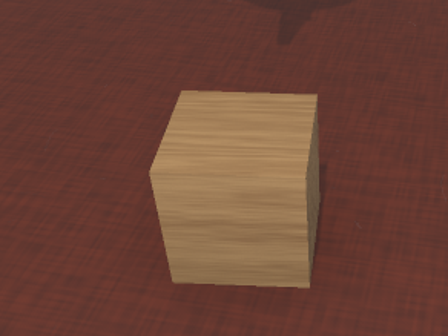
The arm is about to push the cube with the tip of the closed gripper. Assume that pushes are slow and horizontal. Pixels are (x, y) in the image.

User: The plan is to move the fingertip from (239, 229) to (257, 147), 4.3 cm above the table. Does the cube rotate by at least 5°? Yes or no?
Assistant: Yes
